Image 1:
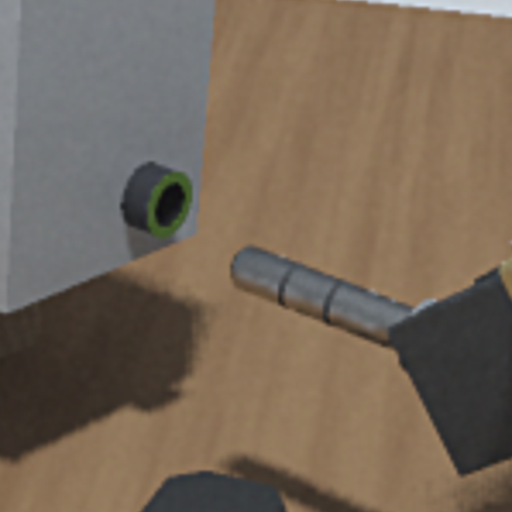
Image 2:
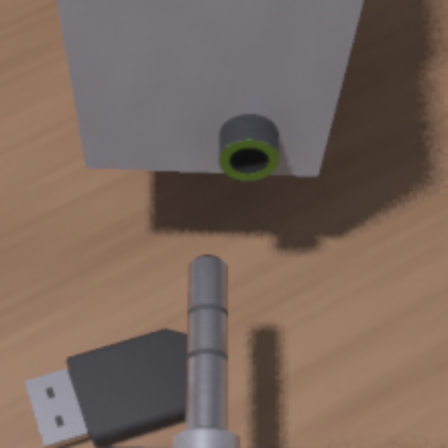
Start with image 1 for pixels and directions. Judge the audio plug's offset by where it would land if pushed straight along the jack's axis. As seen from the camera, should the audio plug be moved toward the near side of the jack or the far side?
far

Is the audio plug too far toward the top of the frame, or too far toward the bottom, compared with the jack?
Too far toward the bottom

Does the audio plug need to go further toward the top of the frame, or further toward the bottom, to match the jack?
Further toward the top
